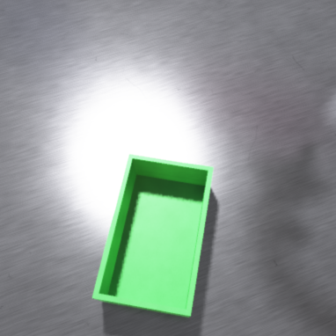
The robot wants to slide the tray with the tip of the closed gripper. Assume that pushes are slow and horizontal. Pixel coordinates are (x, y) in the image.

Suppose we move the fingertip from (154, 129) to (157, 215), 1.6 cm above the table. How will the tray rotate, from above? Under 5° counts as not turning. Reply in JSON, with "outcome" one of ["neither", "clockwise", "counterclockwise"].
{"outcome": "neither"}
